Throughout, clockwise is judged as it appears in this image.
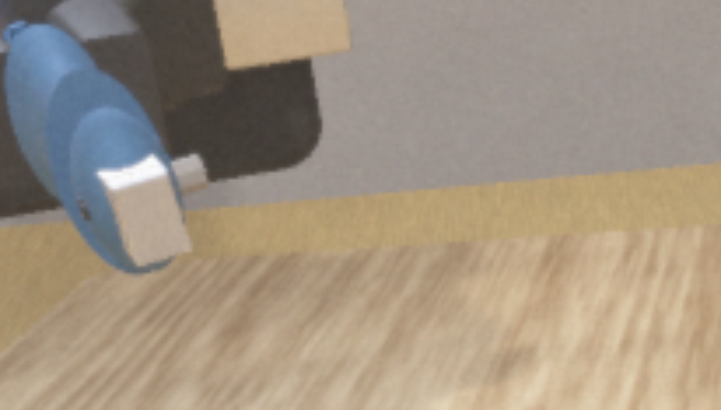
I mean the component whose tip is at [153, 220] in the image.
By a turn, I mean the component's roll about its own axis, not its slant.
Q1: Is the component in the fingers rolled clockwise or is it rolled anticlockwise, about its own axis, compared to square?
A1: anticlockwise
